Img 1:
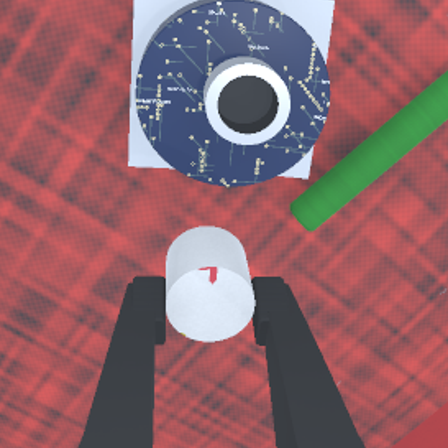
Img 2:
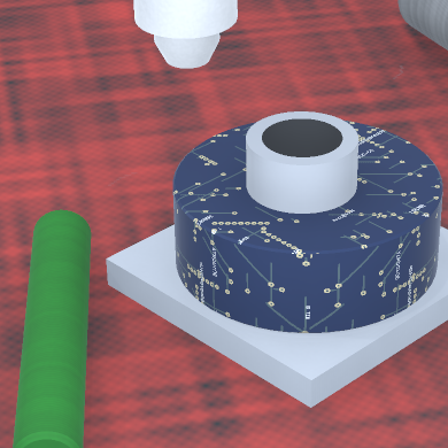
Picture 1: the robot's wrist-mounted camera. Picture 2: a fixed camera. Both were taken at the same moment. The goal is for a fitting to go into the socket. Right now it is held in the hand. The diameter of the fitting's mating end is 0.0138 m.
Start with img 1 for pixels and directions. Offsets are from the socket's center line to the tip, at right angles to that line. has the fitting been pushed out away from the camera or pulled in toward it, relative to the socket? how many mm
pushed out away from the camera, 37.0 mm
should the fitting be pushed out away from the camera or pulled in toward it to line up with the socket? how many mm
pulled in toward the camera, 37.0 mm
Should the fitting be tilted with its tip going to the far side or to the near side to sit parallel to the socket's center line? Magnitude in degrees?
0°
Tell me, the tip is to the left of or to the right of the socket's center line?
Left
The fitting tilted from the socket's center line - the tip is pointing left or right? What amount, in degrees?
0°
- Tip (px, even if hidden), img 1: (204, 245)
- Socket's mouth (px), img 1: (248, 105)
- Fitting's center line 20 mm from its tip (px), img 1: (208, 282)
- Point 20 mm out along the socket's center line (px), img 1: (258, 127)
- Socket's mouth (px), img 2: (302, 137)
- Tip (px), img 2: (187, 58)
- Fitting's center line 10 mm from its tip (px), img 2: (186, 15)
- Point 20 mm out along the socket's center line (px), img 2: (303, 42)
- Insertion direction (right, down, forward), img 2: [0.00, 0.83, 0.55]
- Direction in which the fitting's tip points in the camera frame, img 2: [0.00, 0.83, 0.55]
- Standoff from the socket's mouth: 0.2 mm
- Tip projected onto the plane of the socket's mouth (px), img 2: (187, 59)
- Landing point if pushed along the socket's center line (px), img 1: (204, 244)
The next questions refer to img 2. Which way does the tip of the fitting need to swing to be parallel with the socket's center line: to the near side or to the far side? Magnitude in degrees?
0°
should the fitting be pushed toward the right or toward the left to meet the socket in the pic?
toward the right
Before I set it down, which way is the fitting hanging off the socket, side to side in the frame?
Left
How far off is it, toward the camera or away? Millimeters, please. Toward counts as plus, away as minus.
-35.1 mm
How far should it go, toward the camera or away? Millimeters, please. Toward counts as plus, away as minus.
+35.1 mm
